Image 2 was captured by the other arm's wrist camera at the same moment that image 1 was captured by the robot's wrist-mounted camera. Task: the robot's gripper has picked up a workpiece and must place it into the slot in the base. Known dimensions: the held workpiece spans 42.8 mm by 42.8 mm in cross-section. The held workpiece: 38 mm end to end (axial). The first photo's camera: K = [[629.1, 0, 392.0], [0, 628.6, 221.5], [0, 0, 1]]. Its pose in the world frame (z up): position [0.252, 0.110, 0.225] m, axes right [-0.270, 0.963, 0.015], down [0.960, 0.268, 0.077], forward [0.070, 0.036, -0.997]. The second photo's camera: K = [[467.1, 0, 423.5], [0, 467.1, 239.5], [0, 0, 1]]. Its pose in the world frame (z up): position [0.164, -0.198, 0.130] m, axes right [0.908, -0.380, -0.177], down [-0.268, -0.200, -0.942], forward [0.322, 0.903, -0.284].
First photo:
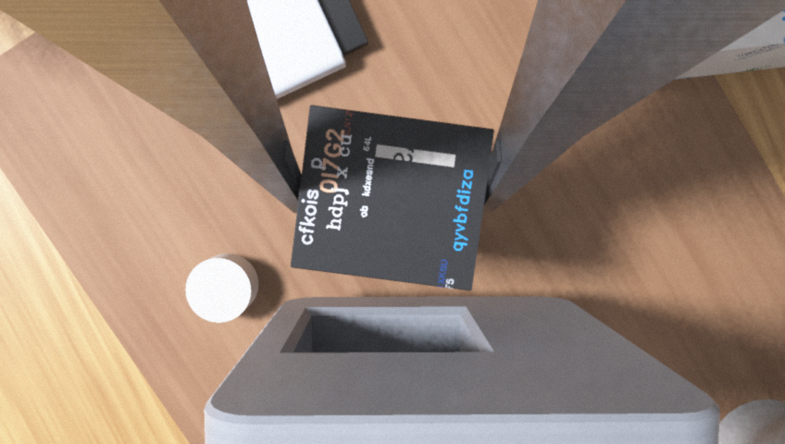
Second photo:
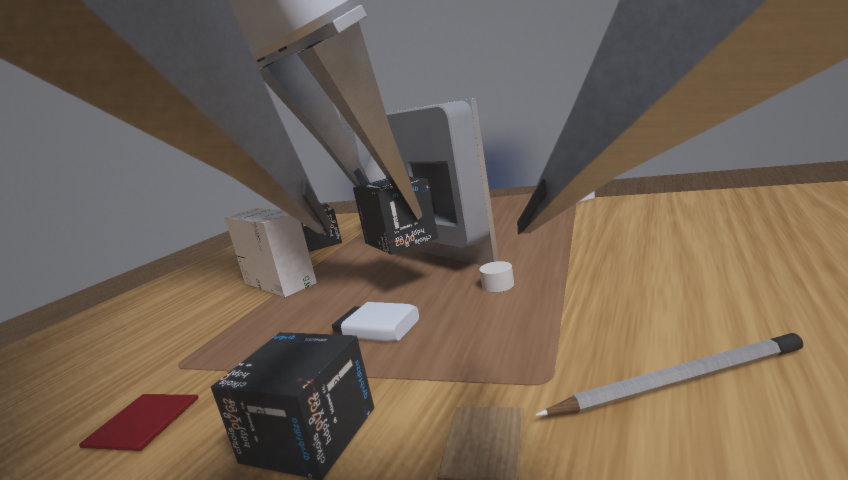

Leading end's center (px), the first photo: (382, 266)
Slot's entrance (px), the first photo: (386, 326)
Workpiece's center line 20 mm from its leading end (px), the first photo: (392, 192)
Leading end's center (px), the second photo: (417, 205)
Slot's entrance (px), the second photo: (431, 193)
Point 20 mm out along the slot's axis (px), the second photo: (410, 200)
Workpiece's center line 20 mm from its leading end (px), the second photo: (393, 213)
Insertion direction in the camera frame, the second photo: [0.77, -0.31, 0.55]
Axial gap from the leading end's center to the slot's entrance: 0.0150 m
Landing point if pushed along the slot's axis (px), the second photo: (433, 200)
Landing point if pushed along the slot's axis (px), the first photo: (382, 321)
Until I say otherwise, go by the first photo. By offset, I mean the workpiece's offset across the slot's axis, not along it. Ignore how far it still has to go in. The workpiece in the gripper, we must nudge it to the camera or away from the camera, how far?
To the camera, 5.0 mm.
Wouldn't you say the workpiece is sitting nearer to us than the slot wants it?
No
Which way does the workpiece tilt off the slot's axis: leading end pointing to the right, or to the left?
Left
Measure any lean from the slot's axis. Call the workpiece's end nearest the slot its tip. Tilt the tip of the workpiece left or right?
Right
